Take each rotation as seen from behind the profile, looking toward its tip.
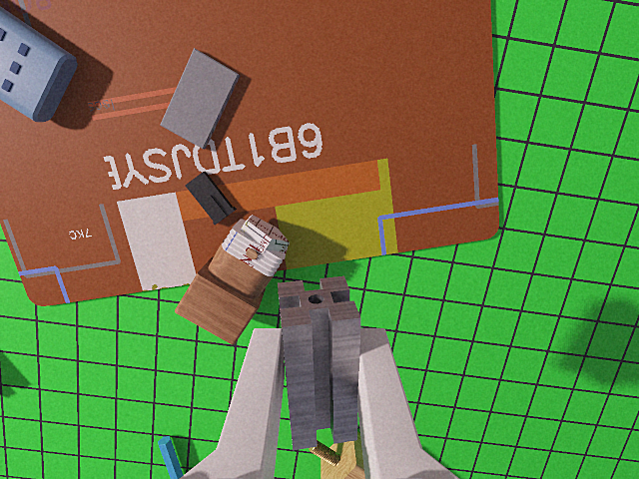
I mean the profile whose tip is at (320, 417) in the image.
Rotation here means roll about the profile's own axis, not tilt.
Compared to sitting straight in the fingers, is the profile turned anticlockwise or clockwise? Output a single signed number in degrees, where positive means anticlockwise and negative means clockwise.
8.8
